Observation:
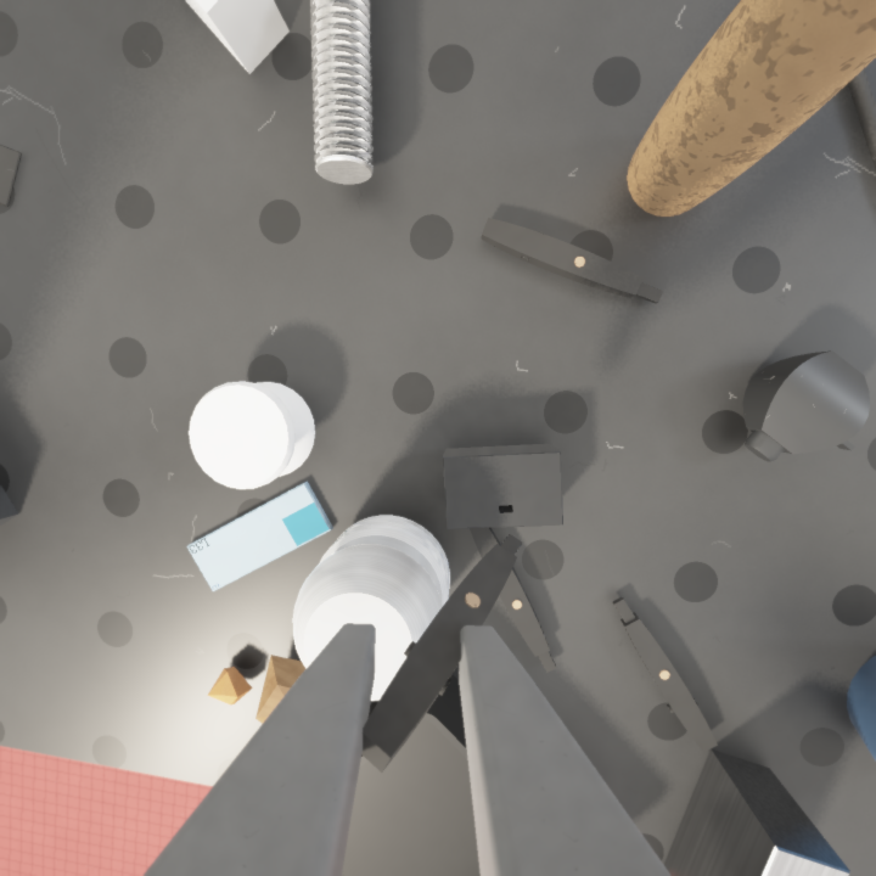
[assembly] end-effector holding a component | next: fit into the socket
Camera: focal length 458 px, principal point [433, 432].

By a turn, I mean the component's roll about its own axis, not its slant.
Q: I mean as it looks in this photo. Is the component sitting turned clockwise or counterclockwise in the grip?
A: Clockwise
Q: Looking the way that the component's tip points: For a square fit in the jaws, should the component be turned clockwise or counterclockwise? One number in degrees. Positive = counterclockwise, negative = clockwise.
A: 19
